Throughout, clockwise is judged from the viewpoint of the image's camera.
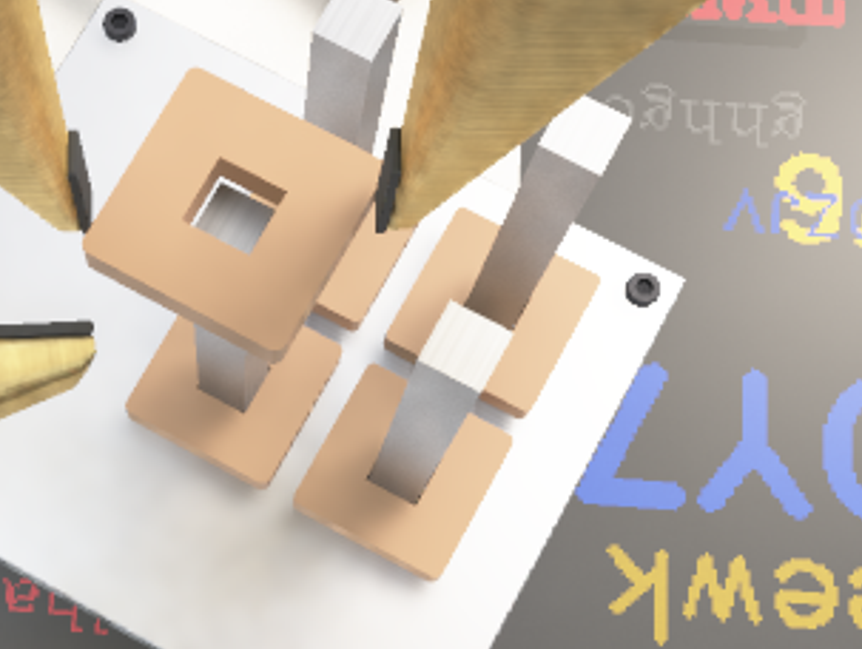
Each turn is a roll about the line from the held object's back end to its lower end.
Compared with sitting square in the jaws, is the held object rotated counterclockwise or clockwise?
clockwise
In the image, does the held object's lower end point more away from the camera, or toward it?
away
